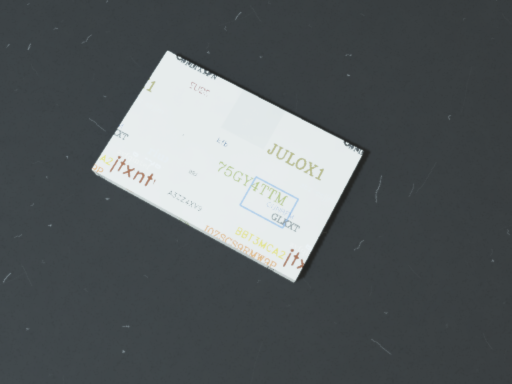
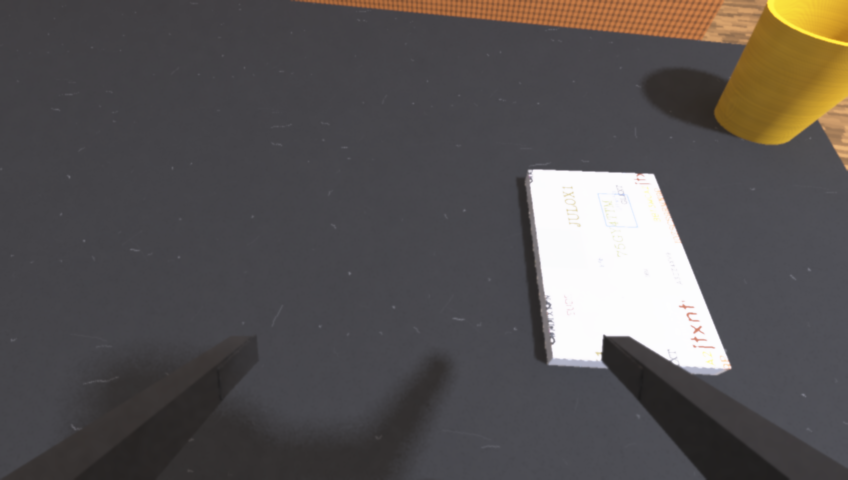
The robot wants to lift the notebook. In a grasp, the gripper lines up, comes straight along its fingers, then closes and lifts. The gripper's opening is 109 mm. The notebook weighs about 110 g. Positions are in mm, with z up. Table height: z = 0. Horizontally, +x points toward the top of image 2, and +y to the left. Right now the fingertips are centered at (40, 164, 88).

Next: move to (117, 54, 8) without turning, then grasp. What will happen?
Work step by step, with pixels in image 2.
Open fingertips: (519, 269) and (700, 268)
Their height above the table: 8 mm
Way in: clear.
The fingers overlap it by 9 mm from their tips.
Width at the pads: 88 mm
Once gripped, the pads press on it about 5° from head-on.
Weight: about 110 g
Center of mass: (607, 256)
The pads can hold that.
Answer: It's held firmly, and lifts cleanly.

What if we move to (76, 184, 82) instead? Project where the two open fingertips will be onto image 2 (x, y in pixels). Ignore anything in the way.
(237, 263) and (519, 262)

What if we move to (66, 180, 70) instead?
(252, 300) and (525, 299)

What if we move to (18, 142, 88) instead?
(316, 422) and (702, 423)

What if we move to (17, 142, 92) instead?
(311, 425) and (709, 426)

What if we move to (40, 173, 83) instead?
(237, 353) and (568, 353)

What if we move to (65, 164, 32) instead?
(314, 339) and (543, 338)

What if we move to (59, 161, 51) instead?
(307, 336) and (563, 336)

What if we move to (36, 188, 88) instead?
(178, 362) and (528, 362)
